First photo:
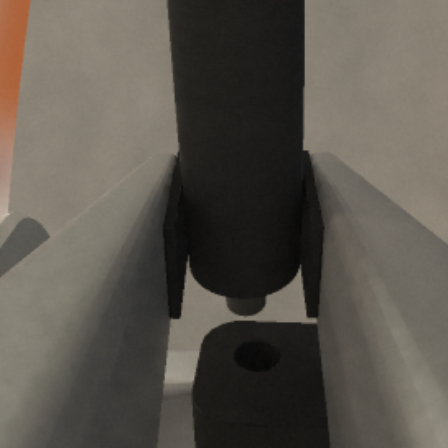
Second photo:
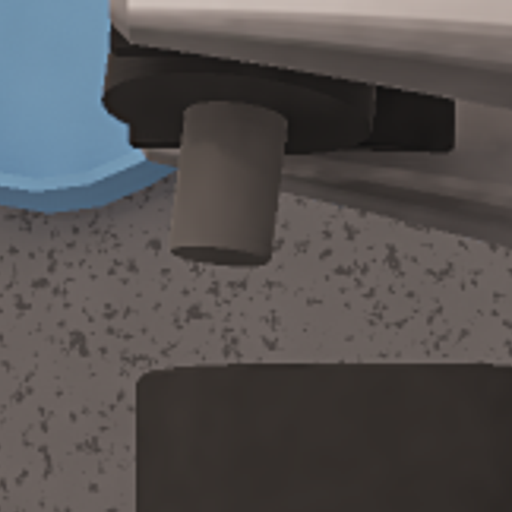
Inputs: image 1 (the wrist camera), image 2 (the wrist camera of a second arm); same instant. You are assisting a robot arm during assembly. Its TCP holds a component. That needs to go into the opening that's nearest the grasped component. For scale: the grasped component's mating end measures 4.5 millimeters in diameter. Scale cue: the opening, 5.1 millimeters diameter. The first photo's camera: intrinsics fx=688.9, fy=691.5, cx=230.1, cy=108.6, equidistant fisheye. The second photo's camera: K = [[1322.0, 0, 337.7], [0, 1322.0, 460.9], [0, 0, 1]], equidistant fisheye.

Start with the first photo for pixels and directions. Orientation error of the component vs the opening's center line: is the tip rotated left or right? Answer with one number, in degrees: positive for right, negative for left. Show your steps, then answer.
Tip at (246, 302)
30 mm back along its center line: (237, 55)
If it were straight, that would be at (245, 42)
The difference has a component of 6.9 px left
At about 10.93 px/mm, that's 6.9 / 10.93 = 0.6 mm
Its tail end leans asin(0.6 / 30) = 1° that way, so its tip points right
So: 1
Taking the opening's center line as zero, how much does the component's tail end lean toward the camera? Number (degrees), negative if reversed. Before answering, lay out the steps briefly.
If it were straight, the component would be seen about 52° from end-on
It's seen about 46° from end-on
Its tail end leans 52 - 46 = 6° toward the camera, so its tip points away from the camera
So: 6
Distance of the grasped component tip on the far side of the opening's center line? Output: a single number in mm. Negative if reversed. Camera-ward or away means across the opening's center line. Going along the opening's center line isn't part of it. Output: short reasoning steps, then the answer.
The first photo: tip at (246, 302), opening at (257, 355)
The second photo: tip at (219, 256), opening at (289, 381)
Let g be the gap along the axis, d the offset away from the first photo's camera, and s the offset to the right in the first photo
s ≈ -1.4 mm
In the first photo it looks 5.9 mm out along the axis: 0.74 g + 0.67 d + 0.01 s = 5.9
In the second photo it looks -3.0 mm across the axis (right is positive): -1.0 d - 0.05 s = -3.0
Solving: g = 5.2 mm, d = 3.1 mm
So: 3.1
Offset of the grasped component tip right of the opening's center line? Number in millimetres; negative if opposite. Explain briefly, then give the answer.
Tip at (246, 302), opening at (257, 355)
Gap along the axis ≈ 5.2 mm
Pushed straight in, it lands at (246, 338)
Its miss has a component of 11.9 px left
Scale that way ≈ 8.72 px/mm
Offset = 11.9 / 8.72 = 1.4 mm
So: -1.4
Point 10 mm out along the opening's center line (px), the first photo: (258, 285)
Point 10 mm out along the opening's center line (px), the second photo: (289, 159)
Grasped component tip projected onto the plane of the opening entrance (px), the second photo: (219, 378)
